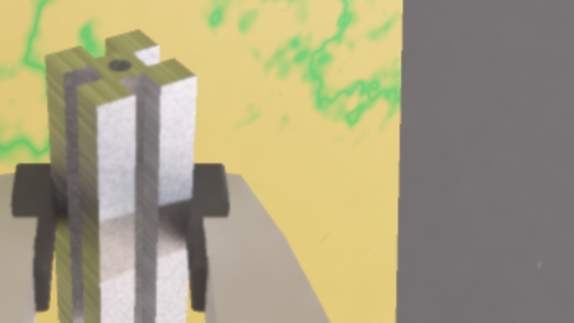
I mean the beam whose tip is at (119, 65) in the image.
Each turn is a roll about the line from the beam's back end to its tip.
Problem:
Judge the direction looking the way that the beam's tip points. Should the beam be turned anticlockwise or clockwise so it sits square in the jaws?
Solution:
anticlockwise

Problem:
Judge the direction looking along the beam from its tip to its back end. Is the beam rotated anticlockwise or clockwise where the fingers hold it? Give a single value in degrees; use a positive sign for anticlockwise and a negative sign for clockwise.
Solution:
29.8

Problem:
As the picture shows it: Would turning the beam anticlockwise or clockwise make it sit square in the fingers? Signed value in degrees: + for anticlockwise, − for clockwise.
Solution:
-29.8
